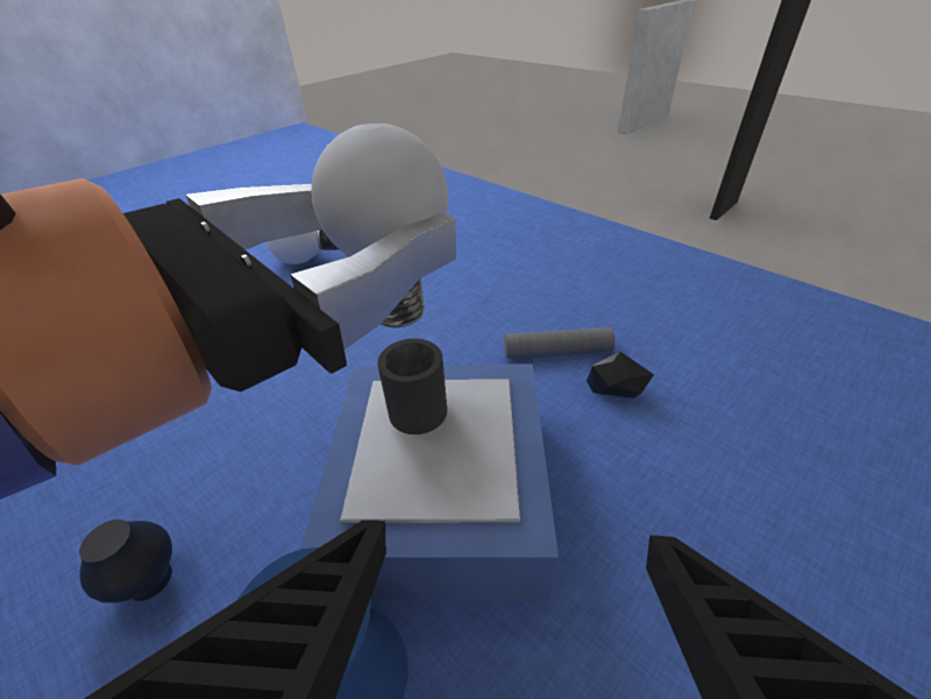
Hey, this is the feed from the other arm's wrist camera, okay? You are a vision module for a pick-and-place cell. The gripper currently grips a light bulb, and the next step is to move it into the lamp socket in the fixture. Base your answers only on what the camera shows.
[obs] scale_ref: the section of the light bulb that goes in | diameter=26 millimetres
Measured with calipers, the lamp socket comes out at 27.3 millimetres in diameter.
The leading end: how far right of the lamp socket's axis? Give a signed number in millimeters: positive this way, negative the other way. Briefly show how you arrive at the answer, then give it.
Leading end at (398, 313), lamp socket at (410, 358)
Gap along the axis ≈ 33.6 mm
Pushed straight in, it lands at (406, 363)
Its miss has a component of 3.8 px left
Scale that way ≈ 1.86 px/mm
Offset = 3.8 / 1.86 = 2.0 mm
So: -2.0
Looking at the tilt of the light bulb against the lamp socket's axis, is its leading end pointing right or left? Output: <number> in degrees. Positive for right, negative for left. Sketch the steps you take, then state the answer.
Leading end at (398, 313)
50 mm back along its center line: (384, 216)
If it were straight, that would be at (383, 217)
The difference has a component of 1.1 px right
At about 2.39 px/mm, that's 1.1 / 2.39 = 0.5 mm
Its upper end leans asin(0.5 / 50) = 1° that way, so its leading end points left
So: -1
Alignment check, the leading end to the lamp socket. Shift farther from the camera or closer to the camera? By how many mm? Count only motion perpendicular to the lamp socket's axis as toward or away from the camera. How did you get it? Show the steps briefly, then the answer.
Leading end at (398, 313), lamp socket at (410, 358)
Gap along the axis ≈ 33.6 mm
Pushed straight in, it lands at (406, 363)
Its miss has a component of 4.0 px closer to the camera
Scale that way ≈ 1.23 px/mm
Offset = 4.0 / 1.23 = 3.3 mm
So: 3.3 mm farther
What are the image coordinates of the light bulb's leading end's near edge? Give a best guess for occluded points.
(401, 327)
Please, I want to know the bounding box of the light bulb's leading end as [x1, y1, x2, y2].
[374, 299, 422, 327]
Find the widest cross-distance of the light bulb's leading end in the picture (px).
48
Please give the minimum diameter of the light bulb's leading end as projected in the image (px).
27
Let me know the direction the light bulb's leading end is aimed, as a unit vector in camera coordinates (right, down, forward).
[0.03, 0.76, 0.65]
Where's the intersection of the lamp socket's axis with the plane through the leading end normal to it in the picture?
(402, 308)
